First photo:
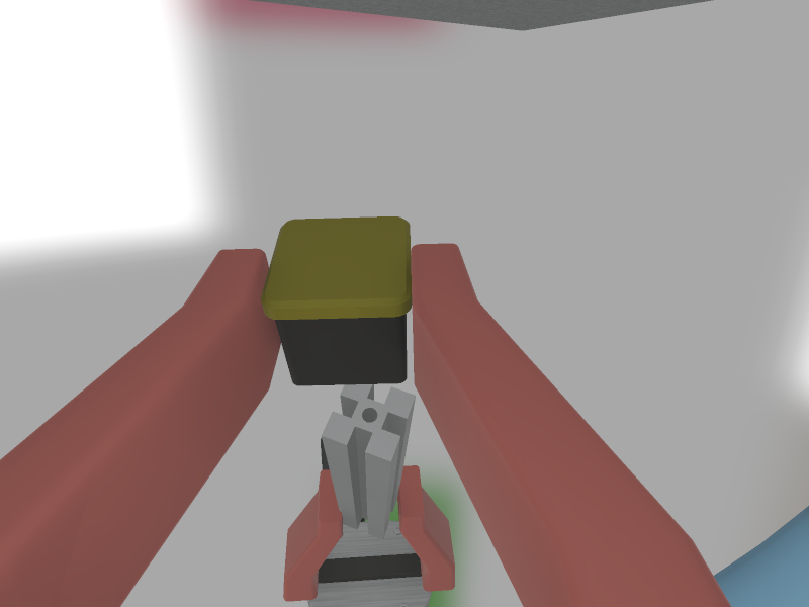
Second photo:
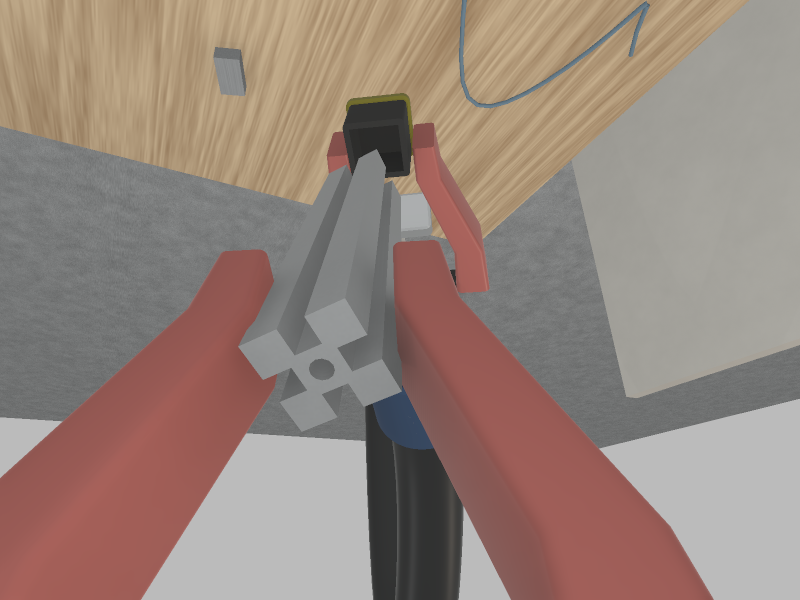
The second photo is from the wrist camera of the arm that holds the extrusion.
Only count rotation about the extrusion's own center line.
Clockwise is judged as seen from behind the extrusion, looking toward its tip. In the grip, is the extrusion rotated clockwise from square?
no
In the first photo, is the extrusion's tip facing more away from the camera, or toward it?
toward
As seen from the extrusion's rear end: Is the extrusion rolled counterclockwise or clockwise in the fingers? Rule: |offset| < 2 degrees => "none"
counterclockwise
